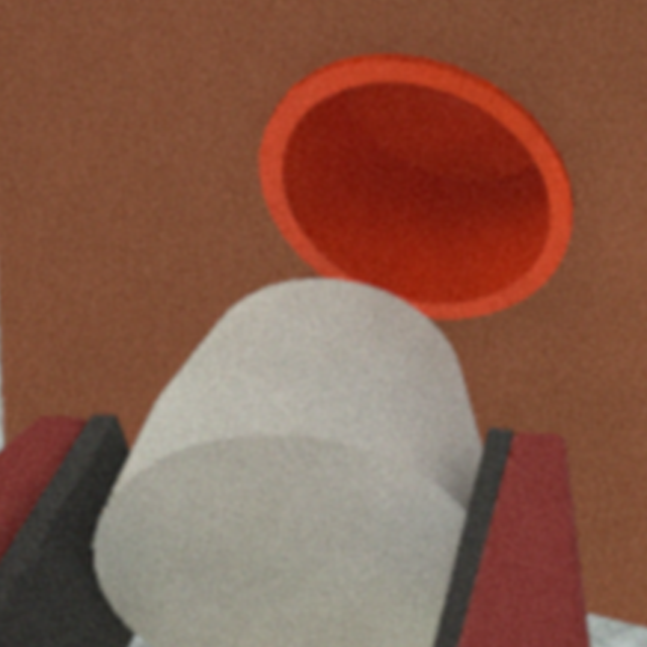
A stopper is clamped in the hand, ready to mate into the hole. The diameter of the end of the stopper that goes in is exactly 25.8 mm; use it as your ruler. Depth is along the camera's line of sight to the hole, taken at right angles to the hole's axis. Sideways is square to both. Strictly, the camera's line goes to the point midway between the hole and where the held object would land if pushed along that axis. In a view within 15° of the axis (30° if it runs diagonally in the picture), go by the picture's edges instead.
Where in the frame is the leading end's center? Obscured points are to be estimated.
(336,383)
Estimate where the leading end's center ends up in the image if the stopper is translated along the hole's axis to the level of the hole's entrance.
(398,194)
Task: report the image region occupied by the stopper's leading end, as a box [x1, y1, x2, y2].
[205, 279, 461, 473]
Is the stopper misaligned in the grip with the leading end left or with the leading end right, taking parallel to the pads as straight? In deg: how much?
8° left
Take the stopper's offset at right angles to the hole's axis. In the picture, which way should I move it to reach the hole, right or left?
right
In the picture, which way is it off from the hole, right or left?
left
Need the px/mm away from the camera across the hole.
7.9
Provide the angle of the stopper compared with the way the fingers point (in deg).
8
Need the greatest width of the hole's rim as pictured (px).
278
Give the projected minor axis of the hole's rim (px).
210
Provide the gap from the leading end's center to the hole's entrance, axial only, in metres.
0.0270
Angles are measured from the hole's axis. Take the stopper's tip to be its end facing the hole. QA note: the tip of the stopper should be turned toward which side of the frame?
Right
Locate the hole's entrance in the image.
(418,201)
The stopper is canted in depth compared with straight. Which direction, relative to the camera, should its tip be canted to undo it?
Toward the camera
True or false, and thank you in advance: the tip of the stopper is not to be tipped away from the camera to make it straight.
True
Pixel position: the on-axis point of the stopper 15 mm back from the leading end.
(314,504)
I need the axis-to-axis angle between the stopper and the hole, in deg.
9
